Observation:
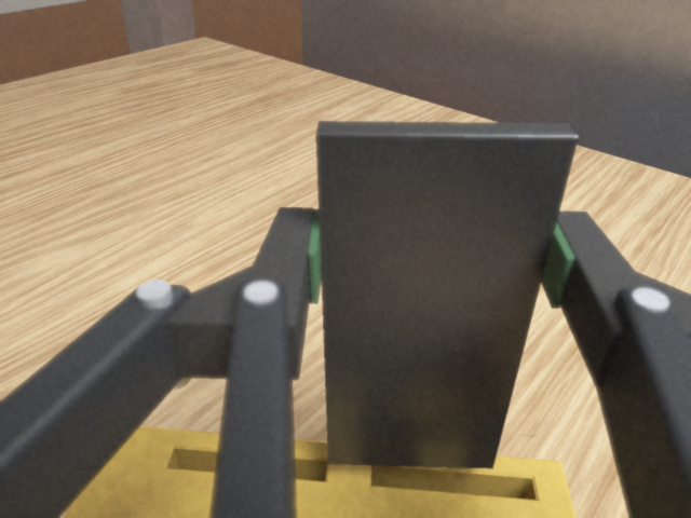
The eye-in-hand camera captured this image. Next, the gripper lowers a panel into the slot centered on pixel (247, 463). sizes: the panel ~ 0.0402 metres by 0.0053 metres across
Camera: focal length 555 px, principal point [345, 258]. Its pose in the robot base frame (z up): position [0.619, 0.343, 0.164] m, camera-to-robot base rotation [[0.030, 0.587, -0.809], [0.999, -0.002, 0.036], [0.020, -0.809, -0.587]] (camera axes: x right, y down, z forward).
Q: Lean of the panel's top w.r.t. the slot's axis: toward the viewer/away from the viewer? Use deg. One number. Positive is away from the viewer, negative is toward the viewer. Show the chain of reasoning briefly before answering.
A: Bottom at [409, 457]
50 mm back along its center line: [425, 304]
If it were straight, that would be at [432, 304]
The difference has a component of 0.4 px away from the viewer
At about 3.42 px/mm, that's 0.4 / 3.42 = 0.1 mm
Its top leans asin(0.1 / 50) = 0° that way
=> 0
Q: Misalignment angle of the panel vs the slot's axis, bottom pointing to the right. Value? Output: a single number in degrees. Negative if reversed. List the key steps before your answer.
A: Bottom at [409, 457]
50 mm back along its center line: [425, 304]
If it were straight, that would be at [432, 304]
The difference has a component of 6.0 px to the left
At about 5.08 px/mm, that's 6.0 / 5.08 = 1.2 mm
Its top leans asin(1.2 / 50) = 1° that way, so its bottom points to the right
=> 1
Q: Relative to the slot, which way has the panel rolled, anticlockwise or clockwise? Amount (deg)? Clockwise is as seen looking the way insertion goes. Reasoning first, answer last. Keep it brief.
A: Across its bottom, its midline runs from [328, 455] to [491, 459]
Matched to the slot, that would run from [329, 452] to [491, 463]
So it's rolled about 3° anticlockwise
=> anticlockwise, 3°
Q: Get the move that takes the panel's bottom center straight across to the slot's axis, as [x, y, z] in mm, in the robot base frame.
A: [-3.0, -40.8, 0.0]
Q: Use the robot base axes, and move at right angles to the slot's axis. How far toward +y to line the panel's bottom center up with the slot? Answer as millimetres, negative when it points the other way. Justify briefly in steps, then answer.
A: Move to the right ≈ -40.9 mm, along [0.00, 1.00, 0.00]
Move away from the viewer ≈ 2.8 mm, along [-1.00, 0.00, 0.00]
y: -40.9 × 1.0 + 2.8 × 0.0 = -40.9 mm
=> -40.9
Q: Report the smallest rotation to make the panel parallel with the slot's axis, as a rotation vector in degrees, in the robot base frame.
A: [-1, 0, 0]
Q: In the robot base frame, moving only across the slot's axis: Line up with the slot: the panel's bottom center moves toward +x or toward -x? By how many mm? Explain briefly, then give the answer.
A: Move to the right ≈ -40.9 mm, along [0.00, 1.00, 0.00]
Move away from the viewer ≈ 2.8 mm, along [-1.00, 0.00, 0.00]
x: -40.9 × 0.0 + 2.8 × -1.0 = -2.8 mm
=> -x, 2.8 mm
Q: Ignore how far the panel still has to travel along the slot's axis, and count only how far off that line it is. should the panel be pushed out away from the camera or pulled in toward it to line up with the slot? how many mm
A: pushed out away from the camera, 2.8 mm
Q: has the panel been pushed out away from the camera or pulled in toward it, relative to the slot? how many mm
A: pulled in toward the camera, 2.8 mm
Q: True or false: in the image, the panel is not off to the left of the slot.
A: True
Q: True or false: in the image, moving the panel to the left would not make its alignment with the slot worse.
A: True
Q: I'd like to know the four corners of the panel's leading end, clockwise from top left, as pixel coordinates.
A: [329, 446], [489, 450], [493, 469], [328, 464]
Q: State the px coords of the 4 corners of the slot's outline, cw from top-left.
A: [173, 446], [328, 459], [325, 480], [165, 466]
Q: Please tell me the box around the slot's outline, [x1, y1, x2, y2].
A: [165, 446, 328, 480]
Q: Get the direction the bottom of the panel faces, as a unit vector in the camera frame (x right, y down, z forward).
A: [0.00, 0.81, 0.59]
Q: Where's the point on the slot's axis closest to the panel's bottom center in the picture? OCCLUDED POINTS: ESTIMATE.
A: [245, 449]
